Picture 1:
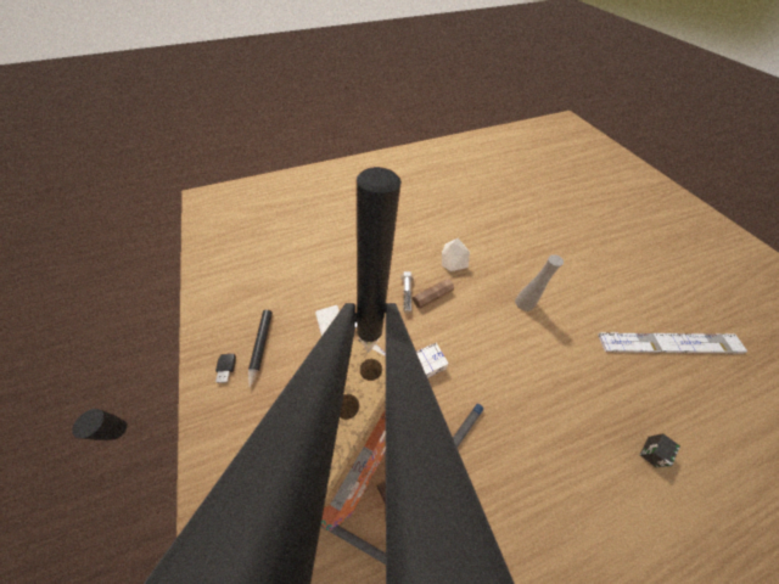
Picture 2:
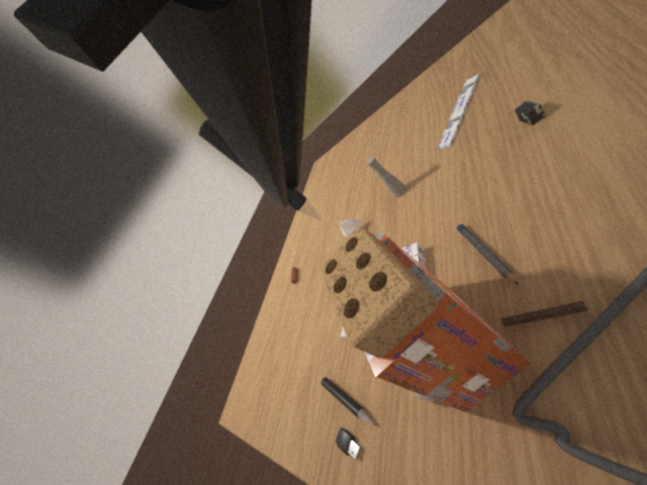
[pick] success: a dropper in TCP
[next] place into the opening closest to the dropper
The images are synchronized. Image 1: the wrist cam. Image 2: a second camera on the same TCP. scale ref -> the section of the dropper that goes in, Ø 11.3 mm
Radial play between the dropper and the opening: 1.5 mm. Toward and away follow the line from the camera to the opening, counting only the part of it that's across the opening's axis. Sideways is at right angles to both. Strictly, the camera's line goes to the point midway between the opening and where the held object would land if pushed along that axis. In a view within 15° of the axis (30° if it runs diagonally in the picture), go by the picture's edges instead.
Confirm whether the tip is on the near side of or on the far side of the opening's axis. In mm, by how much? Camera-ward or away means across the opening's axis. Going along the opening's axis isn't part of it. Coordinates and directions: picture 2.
Near side, 2.8 mm

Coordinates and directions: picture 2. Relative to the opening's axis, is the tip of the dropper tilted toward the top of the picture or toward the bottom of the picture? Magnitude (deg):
Down, 2°

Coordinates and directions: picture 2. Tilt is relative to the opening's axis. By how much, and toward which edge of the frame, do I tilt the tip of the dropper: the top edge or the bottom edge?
2° toward the top edge

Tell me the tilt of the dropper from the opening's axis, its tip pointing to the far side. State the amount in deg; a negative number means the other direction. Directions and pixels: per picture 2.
-7

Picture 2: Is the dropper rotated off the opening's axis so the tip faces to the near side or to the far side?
Near side

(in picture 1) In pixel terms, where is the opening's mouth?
(371, 369)

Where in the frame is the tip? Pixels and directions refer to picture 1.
(368, 350)

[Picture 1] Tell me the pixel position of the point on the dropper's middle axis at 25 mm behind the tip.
(370, 323)

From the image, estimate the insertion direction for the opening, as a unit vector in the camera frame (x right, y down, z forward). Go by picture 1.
[0.00, 0.56, 0.83]

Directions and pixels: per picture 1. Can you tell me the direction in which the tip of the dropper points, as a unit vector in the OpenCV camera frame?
[-0.07, 0.63, 0.77]

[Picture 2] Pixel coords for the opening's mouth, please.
(351, 244)

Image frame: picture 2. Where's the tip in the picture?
(320, 219)

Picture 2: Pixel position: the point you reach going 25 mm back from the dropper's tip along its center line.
(294, 198)

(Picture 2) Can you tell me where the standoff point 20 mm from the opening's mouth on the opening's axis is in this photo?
(334, 231)

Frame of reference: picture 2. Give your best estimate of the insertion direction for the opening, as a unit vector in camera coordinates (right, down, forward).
[0.73, 0.50, 0.46]

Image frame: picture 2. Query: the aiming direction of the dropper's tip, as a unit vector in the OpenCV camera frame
[0.75, 0.56, 0.36]

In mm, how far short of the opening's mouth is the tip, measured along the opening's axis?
36.7 mm

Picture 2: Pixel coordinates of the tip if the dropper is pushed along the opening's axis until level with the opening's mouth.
(353, 244)

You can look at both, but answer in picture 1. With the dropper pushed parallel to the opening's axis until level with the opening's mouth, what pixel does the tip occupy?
(371, 374)

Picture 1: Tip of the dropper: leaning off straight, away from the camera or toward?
Toward

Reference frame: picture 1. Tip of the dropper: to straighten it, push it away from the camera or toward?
Away
